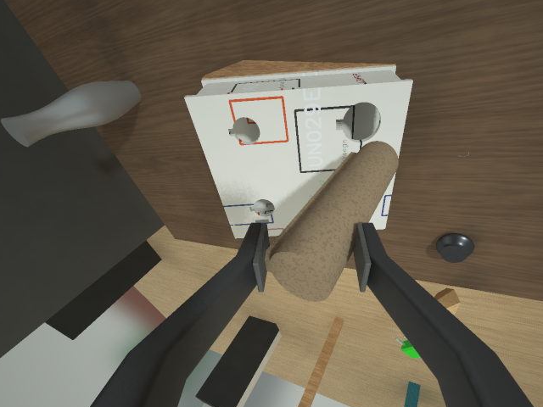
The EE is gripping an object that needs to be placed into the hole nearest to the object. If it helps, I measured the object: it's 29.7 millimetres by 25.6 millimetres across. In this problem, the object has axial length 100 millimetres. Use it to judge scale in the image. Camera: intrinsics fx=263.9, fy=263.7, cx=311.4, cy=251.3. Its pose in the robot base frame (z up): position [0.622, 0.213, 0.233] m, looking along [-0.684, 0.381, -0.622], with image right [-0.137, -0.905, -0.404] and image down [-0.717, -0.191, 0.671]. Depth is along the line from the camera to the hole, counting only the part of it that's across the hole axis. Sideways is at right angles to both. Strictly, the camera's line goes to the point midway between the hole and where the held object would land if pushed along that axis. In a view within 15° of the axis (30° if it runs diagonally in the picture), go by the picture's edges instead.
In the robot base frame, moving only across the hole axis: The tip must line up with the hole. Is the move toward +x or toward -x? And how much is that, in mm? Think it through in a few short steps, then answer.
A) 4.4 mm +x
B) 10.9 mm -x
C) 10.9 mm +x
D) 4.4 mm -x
Move to the right ≈ 0.7 mm, along [0.38, -0.84, -0.39]
Move further from the camera ≈ -11.6 mm, along [-0.92, -0.33, -0.20]
x: 0.7 × 0.38 + -11.6 × -0.92 = 10.9 mm
Final answer: C
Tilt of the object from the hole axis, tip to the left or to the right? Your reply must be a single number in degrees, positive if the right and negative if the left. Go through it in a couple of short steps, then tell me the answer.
Tip at x=377, y=162
50 mm back along its center line: x=347, y=206
If it were straight, that would be at x=398, y=212
The difference has a component of 43.5 px to the left
At about 2.15 px/mm, that's 43.5 / 2.15 = 20.2 mm
Its rear end leans asin(20.2 / 50) = 24° that way, so its tip points to the right
Final answer: +24
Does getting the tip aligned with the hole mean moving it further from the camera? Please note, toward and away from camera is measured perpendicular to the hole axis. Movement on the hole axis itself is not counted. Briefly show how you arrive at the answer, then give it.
Tip at x=377, y=162, hole at x=361, y=123
Gap along the axis ≈ 34.5 mm
Pushed straight in, it lands at x=366, y=138
Its miss has a component of 16.2 px further from the camera
Scale that way ≈ 1.4 px/mm
Offset = 16.2 / 1.4 = 11.6 mm
Final answer: No
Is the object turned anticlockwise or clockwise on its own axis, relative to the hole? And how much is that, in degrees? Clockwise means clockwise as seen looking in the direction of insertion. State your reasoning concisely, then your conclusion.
Across its tip, its midline runs from x=353, y=157 to x=401, y=167
Matched to the hole, that would run from x=353, y=158 to x=401, y=166
So it's rolled about 2° clockwise
Final answer: 2° clockwise
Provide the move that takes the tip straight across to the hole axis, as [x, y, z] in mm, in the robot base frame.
[11.0, 3.2, 2.0]
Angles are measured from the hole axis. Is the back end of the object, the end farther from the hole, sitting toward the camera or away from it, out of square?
Toward the camera
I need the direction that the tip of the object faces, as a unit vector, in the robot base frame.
[-0.03, -0.04, -1.00]
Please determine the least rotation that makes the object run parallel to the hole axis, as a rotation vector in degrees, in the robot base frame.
[28, -4, -1]
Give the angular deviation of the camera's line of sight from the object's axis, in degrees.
28
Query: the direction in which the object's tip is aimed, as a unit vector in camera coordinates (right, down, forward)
[0.44, -0.64, 0.63]
